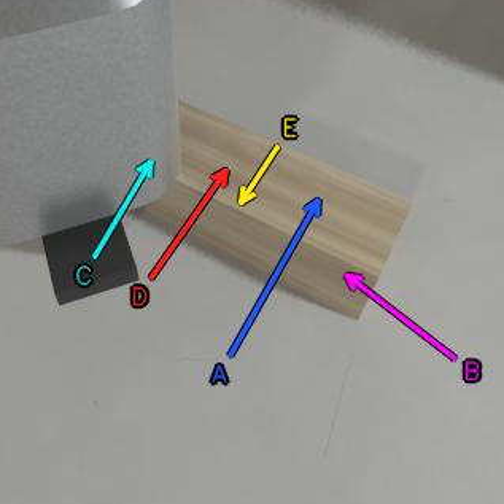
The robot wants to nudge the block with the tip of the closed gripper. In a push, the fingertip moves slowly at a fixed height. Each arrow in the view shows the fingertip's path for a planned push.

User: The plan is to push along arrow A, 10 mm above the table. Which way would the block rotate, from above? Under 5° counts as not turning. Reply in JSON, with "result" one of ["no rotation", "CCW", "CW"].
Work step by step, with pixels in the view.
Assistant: The push goes from [230, 355] to [318, 200].
In the view, it goes mostly up.
The center of mass is at [258, 202]. Projected to the push's height, it's at [257, 212].
The push's line passes right of the center of mass.
Pushing up, right of the center of mass, turns it counterclockwise.
Answer: {"result": "CCW"}
